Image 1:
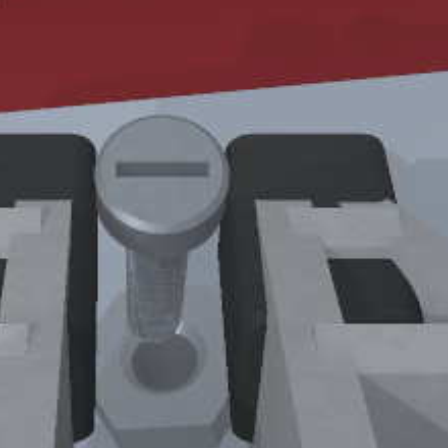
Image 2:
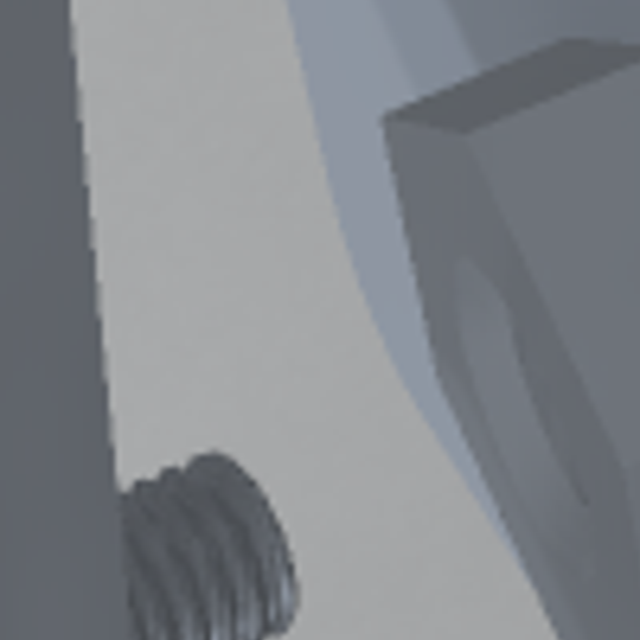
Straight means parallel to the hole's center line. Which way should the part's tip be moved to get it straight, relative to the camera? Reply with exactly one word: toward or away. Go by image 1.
toward
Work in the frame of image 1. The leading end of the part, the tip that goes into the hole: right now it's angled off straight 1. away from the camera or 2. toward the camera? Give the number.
1
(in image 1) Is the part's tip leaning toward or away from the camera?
It's leaning away from the camera.
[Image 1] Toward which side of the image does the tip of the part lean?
Left
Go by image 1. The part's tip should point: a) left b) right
b
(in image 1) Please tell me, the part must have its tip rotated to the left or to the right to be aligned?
To the right.
